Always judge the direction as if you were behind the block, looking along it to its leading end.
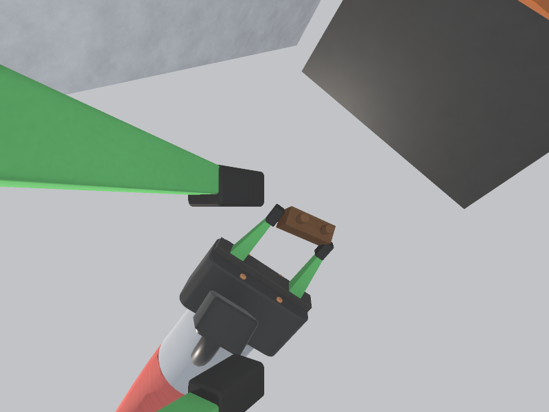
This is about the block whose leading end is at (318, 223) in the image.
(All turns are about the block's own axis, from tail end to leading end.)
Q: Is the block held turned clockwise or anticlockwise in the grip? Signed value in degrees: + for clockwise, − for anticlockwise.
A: 12

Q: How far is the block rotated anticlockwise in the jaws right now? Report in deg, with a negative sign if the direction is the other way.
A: -12
